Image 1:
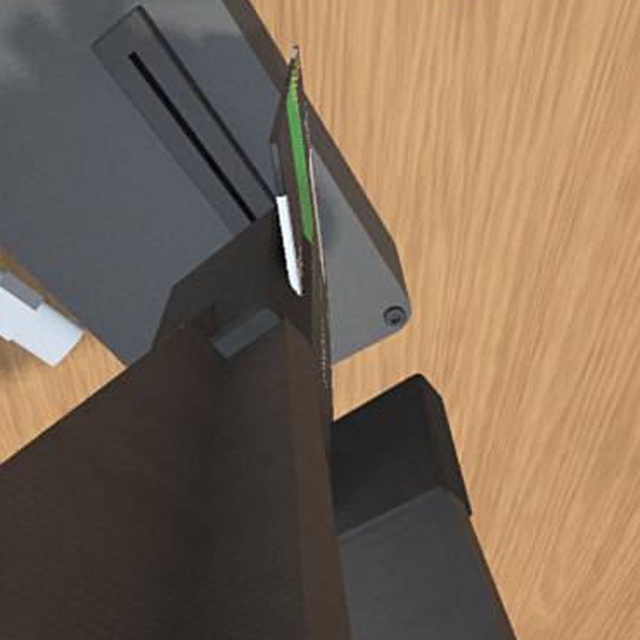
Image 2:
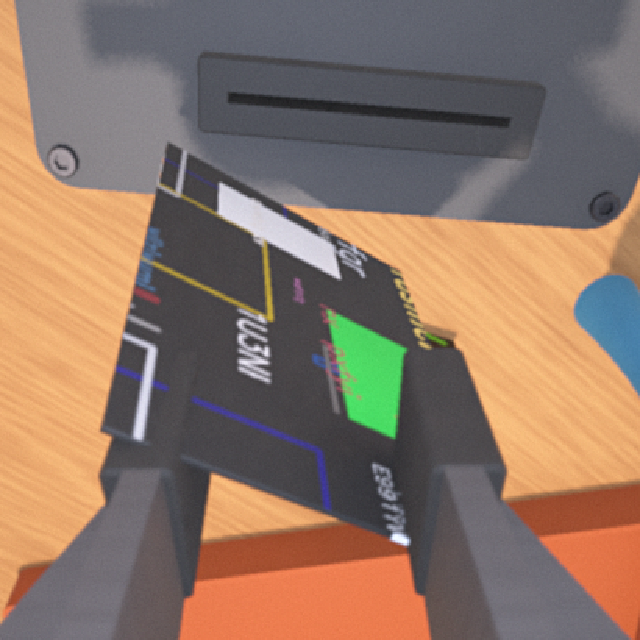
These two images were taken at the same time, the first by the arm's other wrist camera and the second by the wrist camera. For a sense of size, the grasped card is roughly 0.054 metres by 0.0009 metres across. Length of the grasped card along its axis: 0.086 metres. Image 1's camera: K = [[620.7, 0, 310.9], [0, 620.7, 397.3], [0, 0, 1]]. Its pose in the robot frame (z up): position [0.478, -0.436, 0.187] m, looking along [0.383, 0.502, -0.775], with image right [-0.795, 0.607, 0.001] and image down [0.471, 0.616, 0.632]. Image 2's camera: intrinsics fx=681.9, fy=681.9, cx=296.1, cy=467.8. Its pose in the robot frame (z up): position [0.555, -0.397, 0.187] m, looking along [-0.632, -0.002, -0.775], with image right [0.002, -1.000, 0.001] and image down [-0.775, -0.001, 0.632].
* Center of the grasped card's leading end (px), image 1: (312, 181)
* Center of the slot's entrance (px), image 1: (213, 165)
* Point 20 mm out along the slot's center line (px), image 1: (201, 198)
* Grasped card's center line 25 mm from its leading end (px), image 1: (312, 217)
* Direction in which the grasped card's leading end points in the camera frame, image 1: [0.00, -0.57, 0.82]
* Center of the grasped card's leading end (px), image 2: (291, 212)
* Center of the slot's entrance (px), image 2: (370, 110)
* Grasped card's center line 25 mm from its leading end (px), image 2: (300, 267)
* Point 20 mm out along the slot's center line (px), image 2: (380, 136)
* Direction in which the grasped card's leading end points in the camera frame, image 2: [-0.07, -0.67, 0.74]
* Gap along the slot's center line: 6.2 mm
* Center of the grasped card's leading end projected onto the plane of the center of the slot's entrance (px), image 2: (291, 202)
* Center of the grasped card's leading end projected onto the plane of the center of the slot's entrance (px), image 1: (312, 171)

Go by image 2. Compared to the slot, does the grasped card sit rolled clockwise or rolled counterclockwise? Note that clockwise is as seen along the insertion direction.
Clockwise

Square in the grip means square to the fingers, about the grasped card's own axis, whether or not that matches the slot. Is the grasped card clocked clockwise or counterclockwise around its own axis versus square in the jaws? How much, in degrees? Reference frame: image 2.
Clockwise, 31.2 deg

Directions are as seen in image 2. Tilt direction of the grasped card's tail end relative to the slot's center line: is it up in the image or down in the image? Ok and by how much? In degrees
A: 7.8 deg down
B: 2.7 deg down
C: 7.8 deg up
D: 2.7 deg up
B

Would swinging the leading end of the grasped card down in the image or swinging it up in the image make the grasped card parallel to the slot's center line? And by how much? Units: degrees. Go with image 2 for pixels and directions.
Down, 2.7 deg

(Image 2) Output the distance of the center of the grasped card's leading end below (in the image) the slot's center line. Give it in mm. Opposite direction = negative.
17.4

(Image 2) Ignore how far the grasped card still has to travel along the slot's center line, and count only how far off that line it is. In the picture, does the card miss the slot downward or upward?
It misses downward in the picture.

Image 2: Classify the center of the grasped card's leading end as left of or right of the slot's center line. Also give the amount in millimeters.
Left, 15.2 mm

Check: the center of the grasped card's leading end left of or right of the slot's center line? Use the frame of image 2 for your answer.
Left

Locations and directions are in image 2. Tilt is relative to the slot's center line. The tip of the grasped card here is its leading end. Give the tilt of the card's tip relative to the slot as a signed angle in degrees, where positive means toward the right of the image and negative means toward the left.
-3.9°

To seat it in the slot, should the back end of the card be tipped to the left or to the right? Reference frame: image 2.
left

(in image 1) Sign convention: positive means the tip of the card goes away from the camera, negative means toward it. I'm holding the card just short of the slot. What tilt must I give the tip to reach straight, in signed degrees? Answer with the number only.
-4.5
